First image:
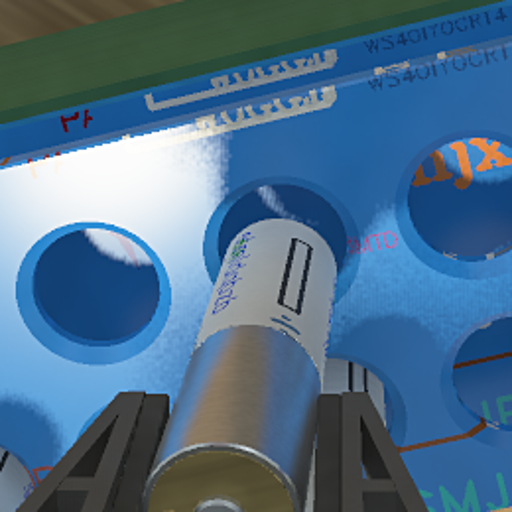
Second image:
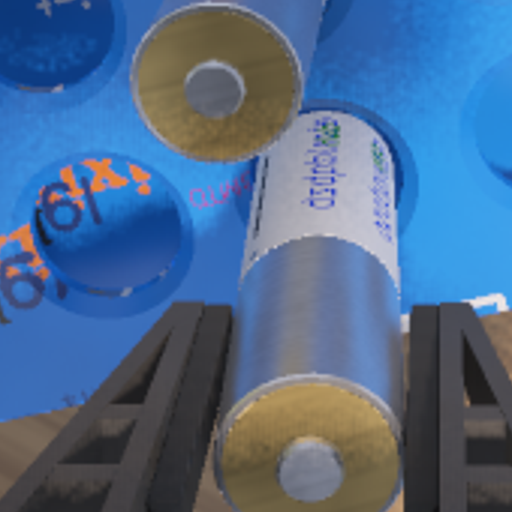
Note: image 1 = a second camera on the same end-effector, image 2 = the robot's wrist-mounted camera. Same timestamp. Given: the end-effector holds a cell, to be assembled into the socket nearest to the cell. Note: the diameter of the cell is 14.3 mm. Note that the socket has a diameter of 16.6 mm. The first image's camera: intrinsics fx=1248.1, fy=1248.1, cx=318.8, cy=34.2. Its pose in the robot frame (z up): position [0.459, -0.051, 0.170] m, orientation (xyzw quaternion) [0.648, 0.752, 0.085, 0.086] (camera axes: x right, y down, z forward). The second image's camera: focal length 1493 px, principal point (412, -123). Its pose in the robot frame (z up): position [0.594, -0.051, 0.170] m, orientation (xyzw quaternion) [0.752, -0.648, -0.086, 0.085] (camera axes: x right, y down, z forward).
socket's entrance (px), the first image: (281, 250)
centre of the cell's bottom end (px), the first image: (280, 270)
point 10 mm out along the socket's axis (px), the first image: (277, 285)
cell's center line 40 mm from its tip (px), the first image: (236, 452)
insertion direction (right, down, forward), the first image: [0.02, -0.24, 0.97]
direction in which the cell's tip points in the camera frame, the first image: [0.07, -0.25, 0.97]
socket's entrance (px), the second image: (325, 185)
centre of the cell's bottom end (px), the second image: (325, 172)
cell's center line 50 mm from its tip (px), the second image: (310, 463)
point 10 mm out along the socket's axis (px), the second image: (317, 229)
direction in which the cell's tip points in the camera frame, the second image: [-0.03, -0.23, 0.97]
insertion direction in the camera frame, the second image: [0.02, -0.24, 0.97]
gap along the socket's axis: 1 mm
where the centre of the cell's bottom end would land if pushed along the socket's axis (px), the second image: (326, 167)
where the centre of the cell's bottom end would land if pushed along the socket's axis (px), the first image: (280, 265)

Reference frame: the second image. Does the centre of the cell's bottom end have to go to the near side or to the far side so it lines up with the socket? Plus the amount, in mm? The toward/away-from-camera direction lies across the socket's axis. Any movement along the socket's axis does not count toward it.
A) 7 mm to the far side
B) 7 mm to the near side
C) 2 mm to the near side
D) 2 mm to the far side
D

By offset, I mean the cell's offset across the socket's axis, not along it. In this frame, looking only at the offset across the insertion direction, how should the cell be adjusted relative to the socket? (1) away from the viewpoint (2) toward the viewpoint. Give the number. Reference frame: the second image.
1

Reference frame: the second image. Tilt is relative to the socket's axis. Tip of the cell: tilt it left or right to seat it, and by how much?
Right by 3°
